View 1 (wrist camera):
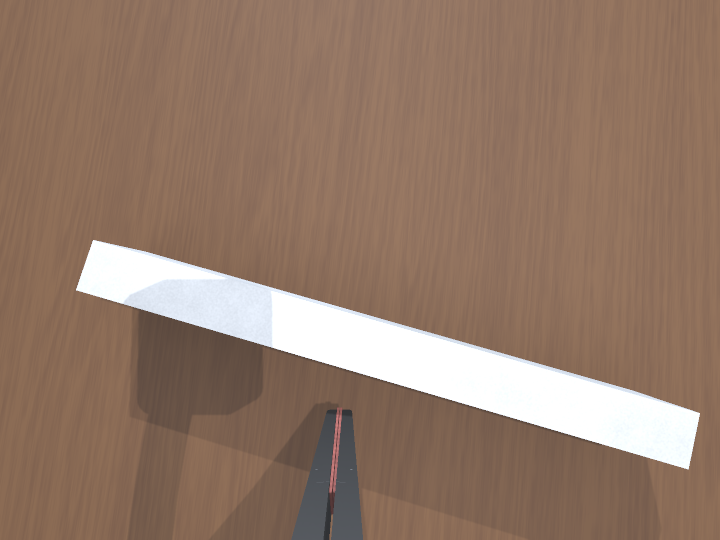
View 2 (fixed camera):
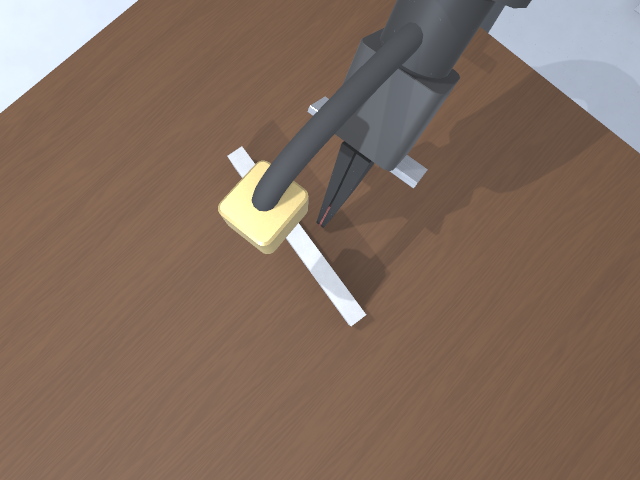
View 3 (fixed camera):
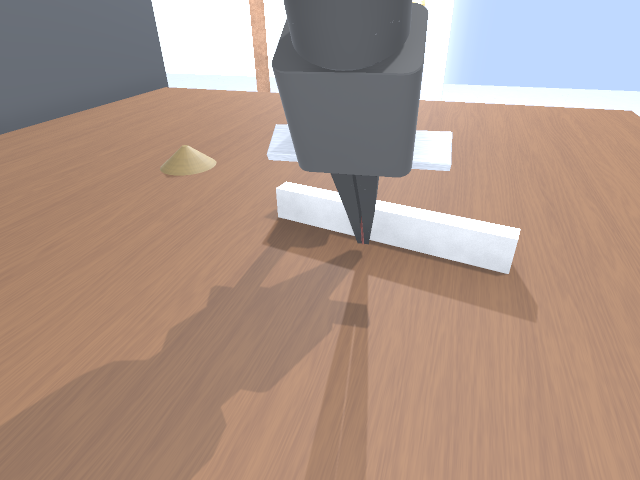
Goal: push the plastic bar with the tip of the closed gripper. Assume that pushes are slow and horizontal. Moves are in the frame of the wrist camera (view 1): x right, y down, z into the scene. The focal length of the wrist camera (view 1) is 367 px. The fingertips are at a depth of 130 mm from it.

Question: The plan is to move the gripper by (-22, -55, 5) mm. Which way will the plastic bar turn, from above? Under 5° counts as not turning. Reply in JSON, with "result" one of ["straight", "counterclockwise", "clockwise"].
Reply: {"result": "clockwise"}

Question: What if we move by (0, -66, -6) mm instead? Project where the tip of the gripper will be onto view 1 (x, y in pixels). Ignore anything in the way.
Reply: (339, 230)

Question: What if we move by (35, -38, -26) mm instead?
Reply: (458, 322)

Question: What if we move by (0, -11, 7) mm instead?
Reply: (341, 379)
